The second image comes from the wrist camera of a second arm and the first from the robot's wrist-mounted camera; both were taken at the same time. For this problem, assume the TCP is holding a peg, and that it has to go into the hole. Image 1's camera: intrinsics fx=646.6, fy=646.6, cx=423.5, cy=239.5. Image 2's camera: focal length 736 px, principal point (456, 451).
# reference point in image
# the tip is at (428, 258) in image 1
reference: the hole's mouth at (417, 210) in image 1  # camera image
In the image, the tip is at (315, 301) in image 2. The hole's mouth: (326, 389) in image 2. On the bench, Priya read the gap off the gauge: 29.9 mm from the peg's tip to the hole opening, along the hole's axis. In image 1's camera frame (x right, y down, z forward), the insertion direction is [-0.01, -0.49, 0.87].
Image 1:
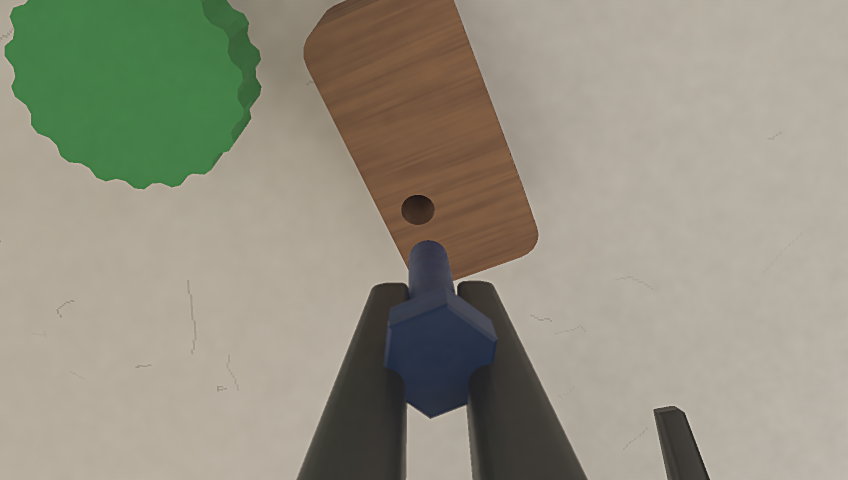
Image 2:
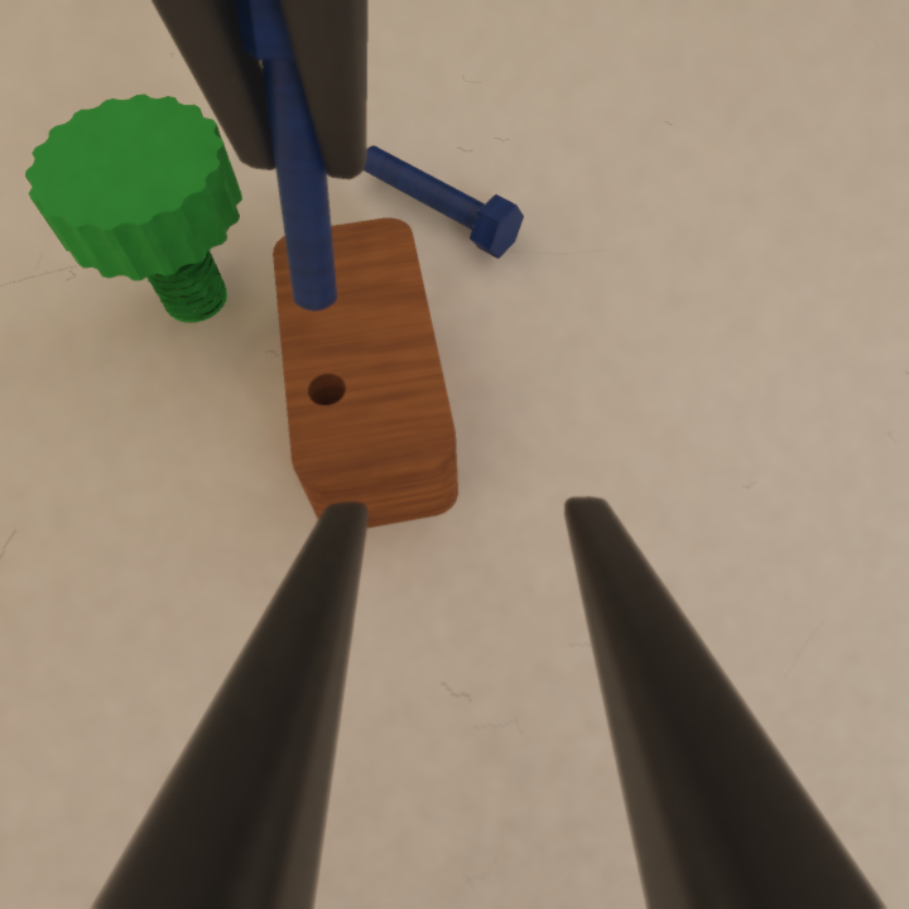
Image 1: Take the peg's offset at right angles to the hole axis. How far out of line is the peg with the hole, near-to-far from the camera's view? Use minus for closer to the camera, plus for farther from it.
-2.6 mm
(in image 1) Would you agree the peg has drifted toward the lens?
Yes
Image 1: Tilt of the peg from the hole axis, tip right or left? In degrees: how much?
1 degree left
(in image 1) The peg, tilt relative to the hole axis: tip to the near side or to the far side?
far side
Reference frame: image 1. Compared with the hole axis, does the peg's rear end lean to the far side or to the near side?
near side
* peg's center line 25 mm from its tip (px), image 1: (431, 292)
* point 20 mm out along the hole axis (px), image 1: (417, 246)
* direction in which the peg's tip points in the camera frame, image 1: [-0.02, -0.23, 0.97]
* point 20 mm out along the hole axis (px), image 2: (310, 338)
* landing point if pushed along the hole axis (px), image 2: (339, 381)
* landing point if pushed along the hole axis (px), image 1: (426, 201)
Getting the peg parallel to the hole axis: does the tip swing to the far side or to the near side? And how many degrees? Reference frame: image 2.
13 degrees to the far side
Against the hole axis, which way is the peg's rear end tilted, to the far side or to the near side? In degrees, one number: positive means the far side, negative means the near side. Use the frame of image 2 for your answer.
13
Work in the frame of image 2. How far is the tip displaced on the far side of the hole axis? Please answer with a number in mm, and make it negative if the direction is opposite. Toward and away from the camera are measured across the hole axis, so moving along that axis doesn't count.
1.1
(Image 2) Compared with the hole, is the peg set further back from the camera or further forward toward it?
Further back
